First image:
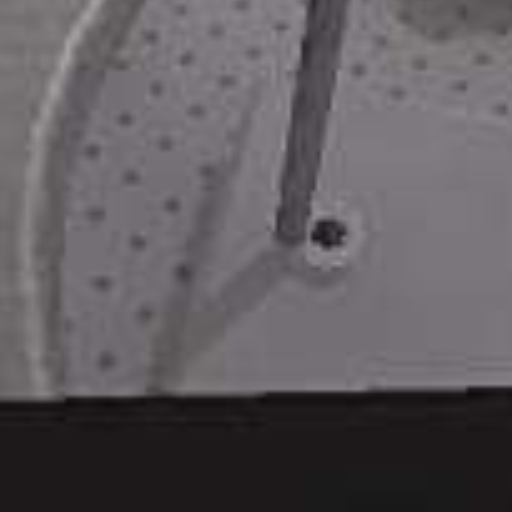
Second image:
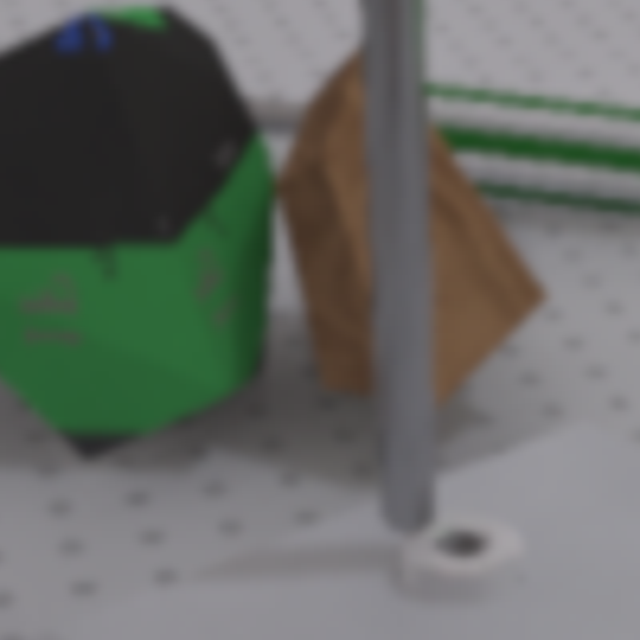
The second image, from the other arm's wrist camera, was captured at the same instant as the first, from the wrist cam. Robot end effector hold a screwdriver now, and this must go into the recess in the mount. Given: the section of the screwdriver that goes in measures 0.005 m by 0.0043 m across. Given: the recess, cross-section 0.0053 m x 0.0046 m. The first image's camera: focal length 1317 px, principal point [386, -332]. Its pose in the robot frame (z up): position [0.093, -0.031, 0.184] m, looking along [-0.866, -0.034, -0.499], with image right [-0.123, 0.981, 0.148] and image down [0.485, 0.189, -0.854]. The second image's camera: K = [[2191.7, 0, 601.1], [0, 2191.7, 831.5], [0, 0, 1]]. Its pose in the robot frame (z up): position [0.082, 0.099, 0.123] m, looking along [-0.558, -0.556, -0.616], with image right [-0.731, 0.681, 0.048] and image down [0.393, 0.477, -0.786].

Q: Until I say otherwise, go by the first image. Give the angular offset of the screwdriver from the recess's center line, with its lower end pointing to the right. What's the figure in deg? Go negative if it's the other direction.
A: 0.2
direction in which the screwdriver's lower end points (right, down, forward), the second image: [-0.03, 0.78, 0.63]
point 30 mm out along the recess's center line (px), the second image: [464, 217]
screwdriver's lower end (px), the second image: [408, 521]
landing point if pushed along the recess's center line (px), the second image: [408, 523]

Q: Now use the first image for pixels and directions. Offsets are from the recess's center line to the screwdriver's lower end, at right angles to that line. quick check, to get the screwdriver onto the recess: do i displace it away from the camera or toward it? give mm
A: away from the camera, 1.6 mm

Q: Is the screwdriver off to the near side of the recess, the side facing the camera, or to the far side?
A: near
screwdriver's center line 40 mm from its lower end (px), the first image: [323, 33]
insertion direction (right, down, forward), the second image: [-0.05, 0.79, 0.62]
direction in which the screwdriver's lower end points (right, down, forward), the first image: [-0.14, 0.84, 0.52]
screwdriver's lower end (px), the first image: [289, 234]
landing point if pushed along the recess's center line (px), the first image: [289, 235]
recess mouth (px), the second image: [461, 540]

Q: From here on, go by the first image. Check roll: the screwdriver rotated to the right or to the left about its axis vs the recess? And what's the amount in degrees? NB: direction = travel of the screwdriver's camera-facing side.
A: Unclear from this view: somewhere between 11.0 degrees left and 22.0 degrees right. I'd look again from closer, or from another side.
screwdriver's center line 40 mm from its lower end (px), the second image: [394, 78]
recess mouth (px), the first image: [329, 232]
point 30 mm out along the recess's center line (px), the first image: [358, 83]

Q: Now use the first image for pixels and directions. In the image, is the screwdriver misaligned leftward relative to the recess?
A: Yes

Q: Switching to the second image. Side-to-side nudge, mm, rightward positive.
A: 4.7 mm
